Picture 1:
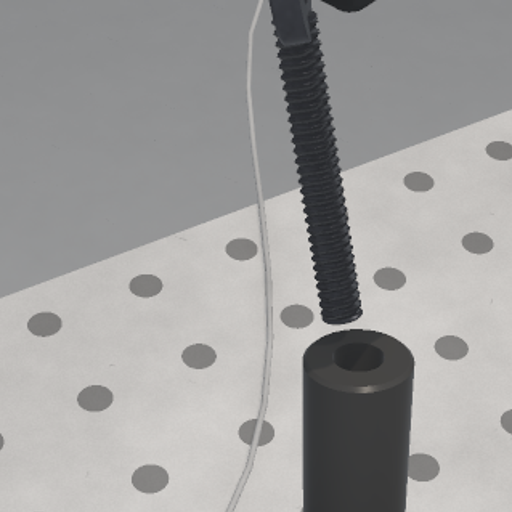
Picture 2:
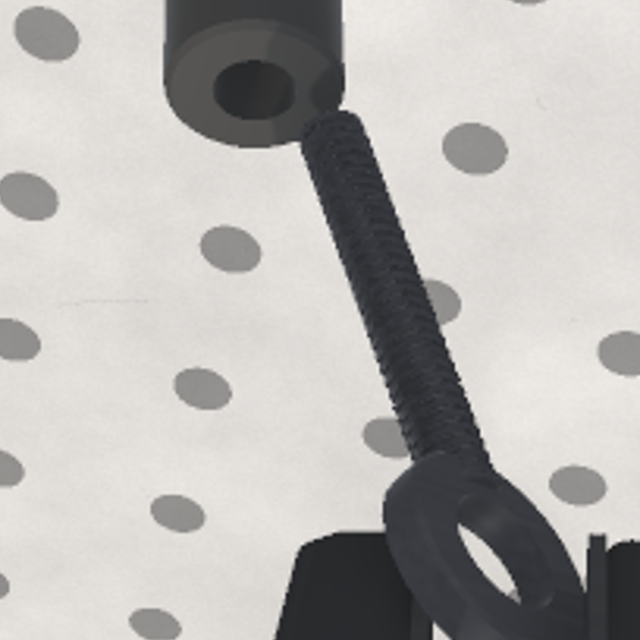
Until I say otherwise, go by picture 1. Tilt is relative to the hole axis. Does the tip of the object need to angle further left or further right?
Further left
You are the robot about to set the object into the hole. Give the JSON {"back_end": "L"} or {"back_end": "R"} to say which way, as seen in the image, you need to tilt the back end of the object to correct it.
{"back_end": "R"}
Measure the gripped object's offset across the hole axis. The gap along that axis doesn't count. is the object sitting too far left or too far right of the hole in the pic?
too far left
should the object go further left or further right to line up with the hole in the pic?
further right
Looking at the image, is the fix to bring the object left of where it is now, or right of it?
The fix is to bring it right.
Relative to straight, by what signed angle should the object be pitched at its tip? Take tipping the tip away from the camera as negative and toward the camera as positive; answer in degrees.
-10°
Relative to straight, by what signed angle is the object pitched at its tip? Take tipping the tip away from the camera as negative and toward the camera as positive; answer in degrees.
+10°
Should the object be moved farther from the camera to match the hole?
No
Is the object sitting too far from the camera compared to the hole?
Yes
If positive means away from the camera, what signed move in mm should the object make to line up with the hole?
-4 mm
